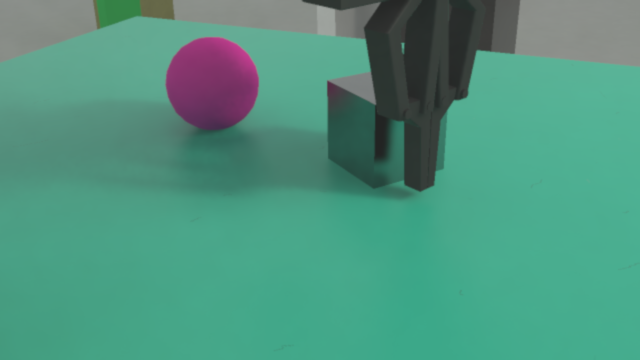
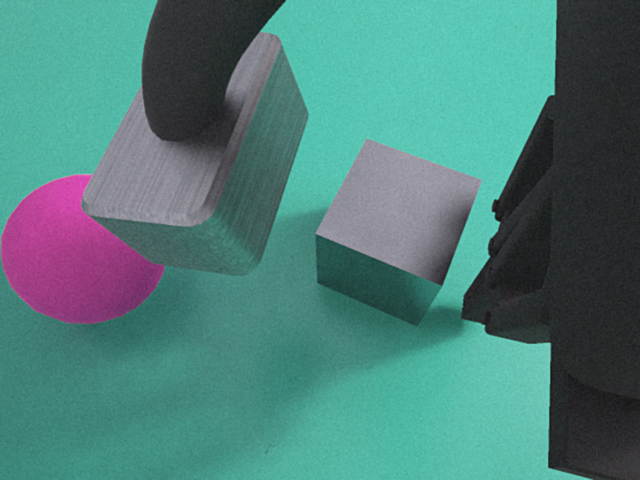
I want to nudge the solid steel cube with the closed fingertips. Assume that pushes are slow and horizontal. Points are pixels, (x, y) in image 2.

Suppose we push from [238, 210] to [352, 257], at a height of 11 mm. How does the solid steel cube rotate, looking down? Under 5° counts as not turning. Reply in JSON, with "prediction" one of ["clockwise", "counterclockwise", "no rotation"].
{"prediction": "counterclockwise"}
